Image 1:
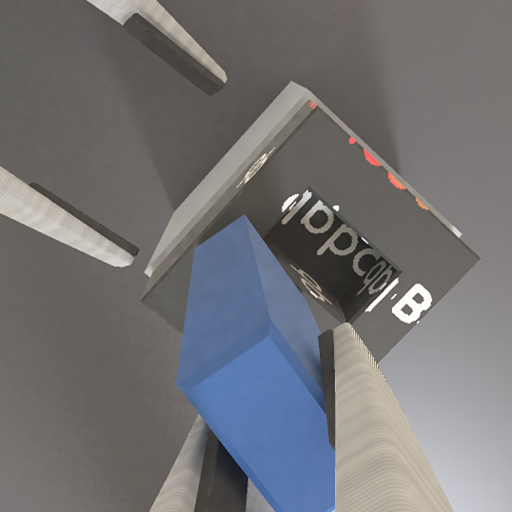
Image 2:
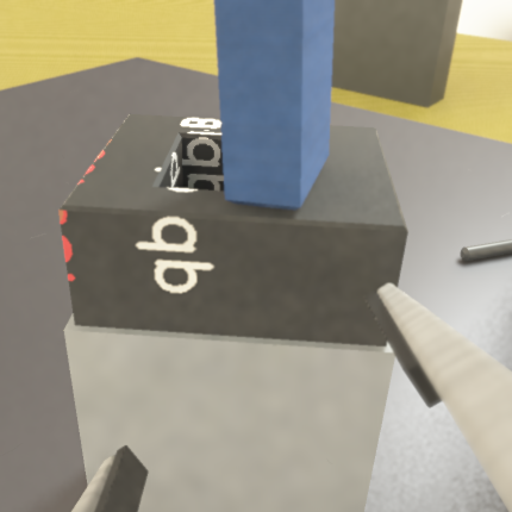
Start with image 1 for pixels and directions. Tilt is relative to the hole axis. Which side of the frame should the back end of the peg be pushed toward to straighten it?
Left
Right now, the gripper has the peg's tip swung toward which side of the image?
Left
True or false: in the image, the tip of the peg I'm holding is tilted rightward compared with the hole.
False
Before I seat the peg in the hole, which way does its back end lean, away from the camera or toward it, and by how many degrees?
Toward the camera, by 2 degrees.
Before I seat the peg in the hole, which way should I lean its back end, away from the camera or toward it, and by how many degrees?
Away from the camera, by 2 degrees.
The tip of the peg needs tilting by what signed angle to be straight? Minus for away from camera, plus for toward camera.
+2°
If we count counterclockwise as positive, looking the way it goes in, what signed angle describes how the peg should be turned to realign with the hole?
13°
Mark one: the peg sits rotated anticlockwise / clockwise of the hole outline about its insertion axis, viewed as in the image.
clockwise
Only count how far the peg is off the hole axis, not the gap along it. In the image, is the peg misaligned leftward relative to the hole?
Yes
